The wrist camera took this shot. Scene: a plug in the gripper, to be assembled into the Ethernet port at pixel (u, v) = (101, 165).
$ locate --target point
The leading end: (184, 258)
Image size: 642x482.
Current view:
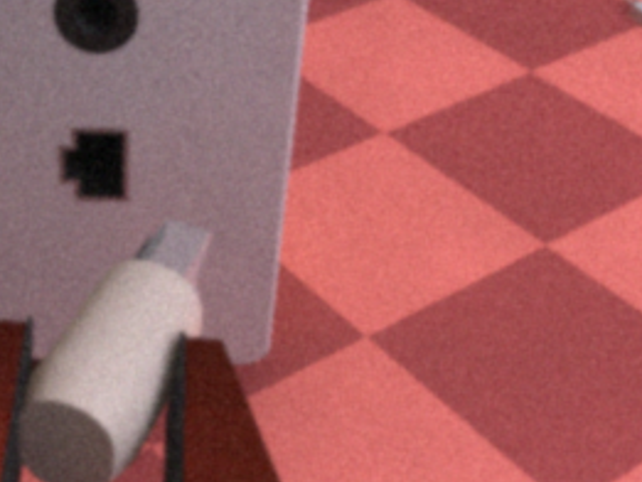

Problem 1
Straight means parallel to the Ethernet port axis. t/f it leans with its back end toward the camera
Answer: true
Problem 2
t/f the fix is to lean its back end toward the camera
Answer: false
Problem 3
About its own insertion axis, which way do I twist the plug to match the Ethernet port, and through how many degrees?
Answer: Counterclockwise, through 5.2 degrees.
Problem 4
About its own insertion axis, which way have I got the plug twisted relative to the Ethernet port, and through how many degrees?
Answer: Clockwise, through 5.2 degrees.
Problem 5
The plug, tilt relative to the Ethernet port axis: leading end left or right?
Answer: Right
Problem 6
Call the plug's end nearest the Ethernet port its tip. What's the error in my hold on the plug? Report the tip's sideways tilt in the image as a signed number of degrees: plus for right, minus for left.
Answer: 18.0°
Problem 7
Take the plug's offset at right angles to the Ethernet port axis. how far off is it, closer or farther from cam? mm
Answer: farther, 1 mm
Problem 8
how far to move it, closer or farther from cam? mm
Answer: closer, 1 mm
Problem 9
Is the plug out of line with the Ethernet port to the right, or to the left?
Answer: right
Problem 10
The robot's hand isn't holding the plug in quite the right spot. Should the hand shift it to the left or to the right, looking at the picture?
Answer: It should shift it to the left.
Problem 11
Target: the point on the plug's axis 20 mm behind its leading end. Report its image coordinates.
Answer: (137, 333)
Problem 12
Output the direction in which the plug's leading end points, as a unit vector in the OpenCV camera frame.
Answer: [0.33, -0.56, 0.76]
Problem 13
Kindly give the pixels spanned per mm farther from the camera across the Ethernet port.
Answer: 5.3
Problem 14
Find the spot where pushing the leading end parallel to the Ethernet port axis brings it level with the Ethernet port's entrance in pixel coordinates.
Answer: (185, 176)
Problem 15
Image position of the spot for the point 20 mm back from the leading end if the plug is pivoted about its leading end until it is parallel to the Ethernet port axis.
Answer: (182, 355)
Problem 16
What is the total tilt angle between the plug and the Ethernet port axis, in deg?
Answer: 19.5
